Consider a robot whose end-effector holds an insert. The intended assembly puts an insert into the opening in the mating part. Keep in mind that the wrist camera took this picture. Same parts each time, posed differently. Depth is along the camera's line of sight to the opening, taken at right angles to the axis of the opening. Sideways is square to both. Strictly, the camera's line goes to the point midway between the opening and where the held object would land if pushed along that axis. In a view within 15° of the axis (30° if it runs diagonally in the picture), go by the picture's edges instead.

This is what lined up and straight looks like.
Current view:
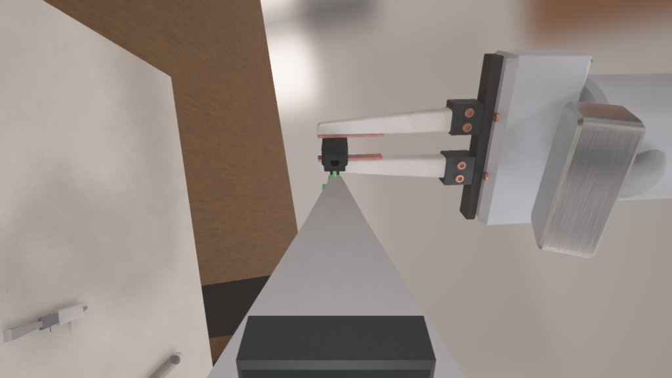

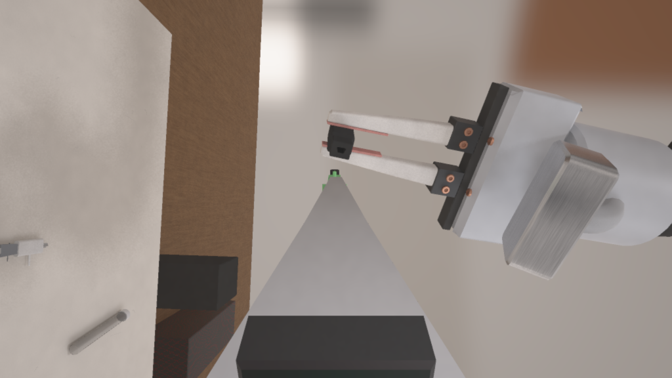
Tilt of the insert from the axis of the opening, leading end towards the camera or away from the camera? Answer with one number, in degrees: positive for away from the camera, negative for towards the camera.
0
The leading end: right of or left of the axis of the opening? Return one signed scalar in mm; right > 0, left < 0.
-3.3
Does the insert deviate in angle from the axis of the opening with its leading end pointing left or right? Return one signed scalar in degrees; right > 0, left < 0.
0
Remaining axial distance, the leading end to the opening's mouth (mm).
23.5 mm

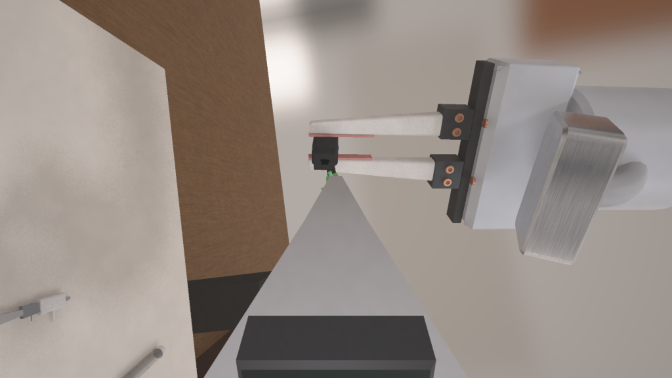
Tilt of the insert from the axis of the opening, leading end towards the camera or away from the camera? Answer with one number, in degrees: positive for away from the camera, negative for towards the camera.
0
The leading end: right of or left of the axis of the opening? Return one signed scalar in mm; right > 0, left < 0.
3.6
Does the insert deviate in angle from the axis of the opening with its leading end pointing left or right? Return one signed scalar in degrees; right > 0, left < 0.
-4
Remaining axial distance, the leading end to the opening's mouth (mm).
12.0 mm

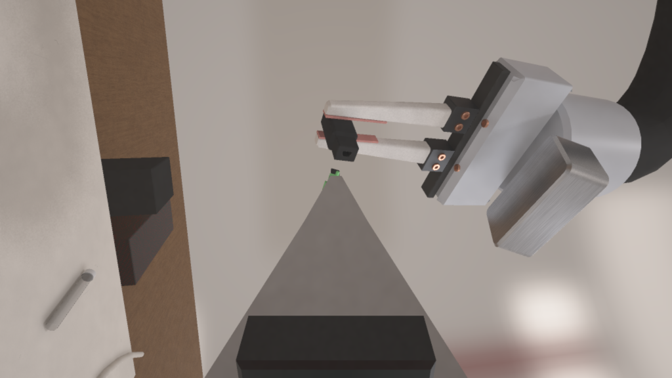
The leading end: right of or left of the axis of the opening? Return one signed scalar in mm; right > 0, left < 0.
-7.9
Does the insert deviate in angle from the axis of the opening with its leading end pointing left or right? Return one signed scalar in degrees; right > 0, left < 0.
5
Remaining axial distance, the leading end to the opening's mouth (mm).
11.4 mm

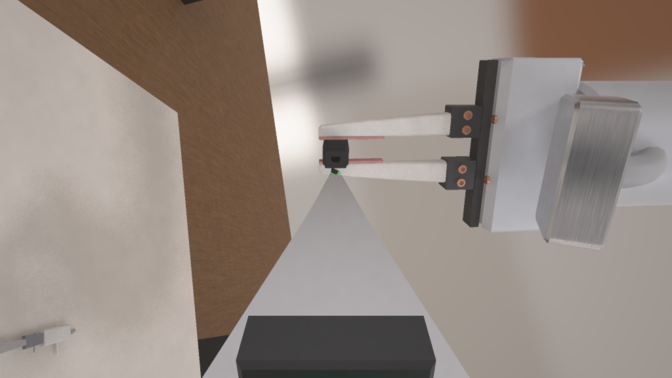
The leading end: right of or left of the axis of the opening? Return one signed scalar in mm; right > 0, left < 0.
-0.4
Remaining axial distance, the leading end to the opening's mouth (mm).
Can't tell exactly from nearly end-on: probably 0 to 16 mm. A side view would settle it.

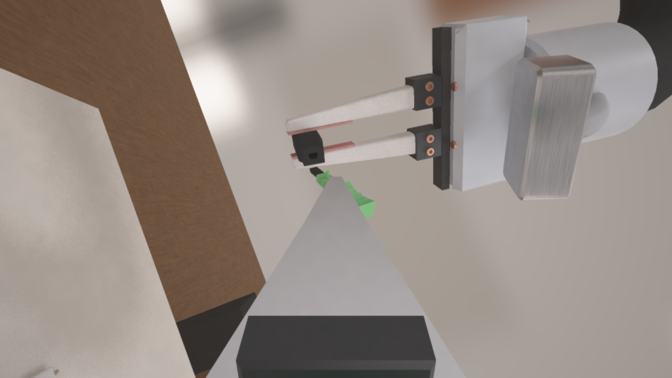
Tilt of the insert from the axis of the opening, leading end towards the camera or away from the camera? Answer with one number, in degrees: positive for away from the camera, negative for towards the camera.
-16
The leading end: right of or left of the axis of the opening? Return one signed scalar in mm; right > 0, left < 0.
-2.9
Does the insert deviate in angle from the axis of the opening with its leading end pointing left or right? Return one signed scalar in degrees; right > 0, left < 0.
-17
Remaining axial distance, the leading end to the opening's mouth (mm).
12.3 mm

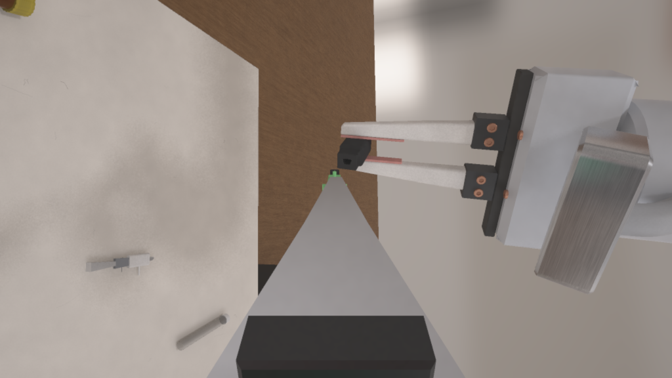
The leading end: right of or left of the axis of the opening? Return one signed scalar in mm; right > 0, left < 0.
0.2
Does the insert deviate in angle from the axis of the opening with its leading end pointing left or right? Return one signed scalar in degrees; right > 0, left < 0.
-15
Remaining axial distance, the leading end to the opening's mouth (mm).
24.8 mm

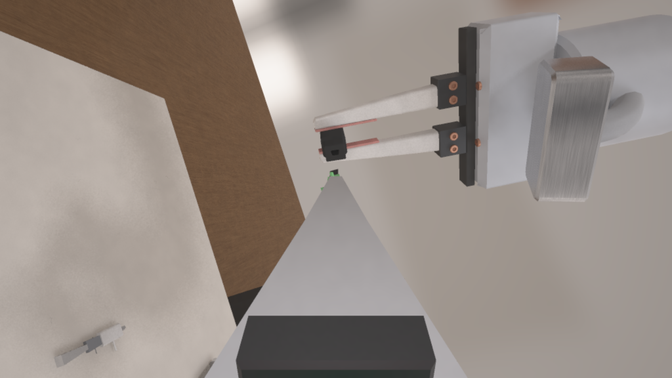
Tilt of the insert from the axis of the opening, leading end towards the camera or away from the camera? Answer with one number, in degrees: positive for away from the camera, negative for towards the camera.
1
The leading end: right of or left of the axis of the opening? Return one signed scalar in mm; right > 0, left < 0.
-1.6
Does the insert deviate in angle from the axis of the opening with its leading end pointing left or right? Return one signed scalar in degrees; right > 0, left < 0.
3
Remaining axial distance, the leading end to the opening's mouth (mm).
25.1 mm
